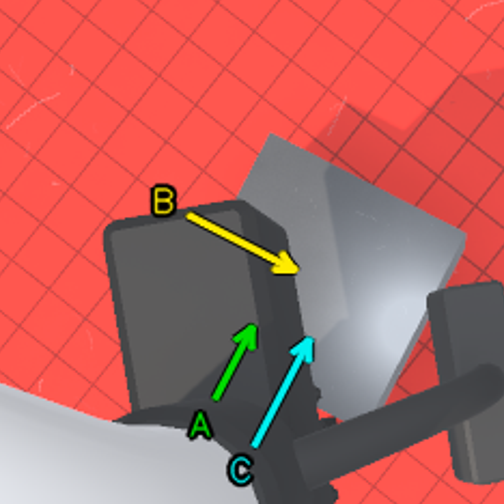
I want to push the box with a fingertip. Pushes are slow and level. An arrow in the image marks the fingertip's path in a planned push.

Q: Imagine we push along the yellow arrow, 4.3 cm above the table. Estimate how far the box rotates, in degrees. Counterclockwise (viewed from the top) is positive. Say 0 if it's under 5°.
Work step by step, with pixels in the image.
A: The push goes from (189, 215) to (294, 269).
In the image, it goes mostly right.
The center of mass is at (326, 286).
The push's line passes through the center of mass.
Pushing right, through the center of mass, slides it with almost no turn.
Answer: 0
